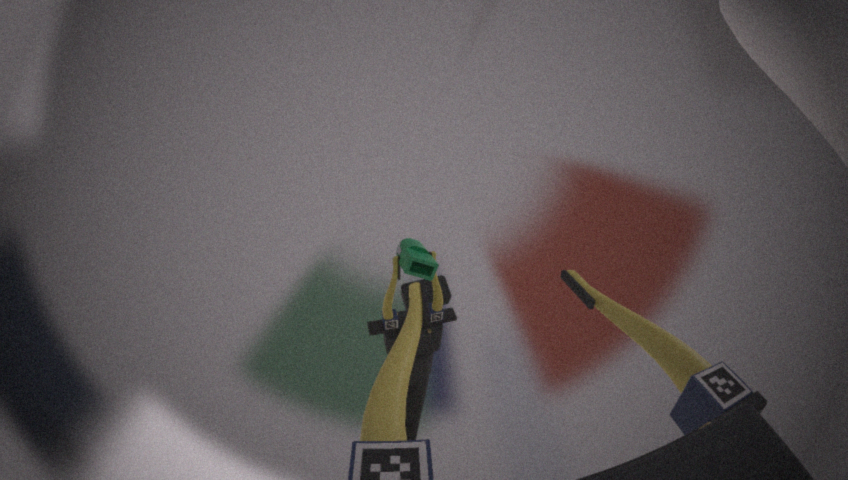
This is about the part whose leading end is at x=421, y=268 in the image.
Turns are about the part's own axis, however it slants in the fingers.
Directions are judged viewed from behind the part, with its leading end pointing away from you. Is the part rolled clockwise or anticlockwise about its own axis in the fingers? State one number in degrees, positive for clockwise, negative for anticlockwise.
-25
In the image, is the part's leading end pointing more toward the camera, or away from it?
Toward
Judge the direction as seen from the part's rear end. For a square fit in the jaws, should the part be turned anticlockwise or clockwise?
Clockwise
